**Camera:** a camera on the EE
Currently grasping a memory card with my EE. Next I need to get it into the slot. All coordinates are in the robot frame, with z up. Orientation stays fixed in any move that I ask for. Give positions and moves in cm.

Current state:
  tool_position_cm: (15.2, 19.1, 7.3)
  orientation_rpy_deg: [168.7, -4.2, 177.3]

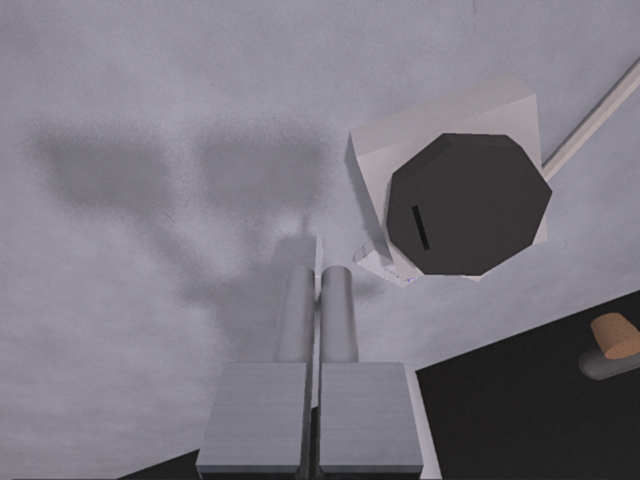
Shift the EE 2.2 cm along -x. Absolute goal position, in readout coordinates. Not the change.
(13.0, 19.1, 7.3)
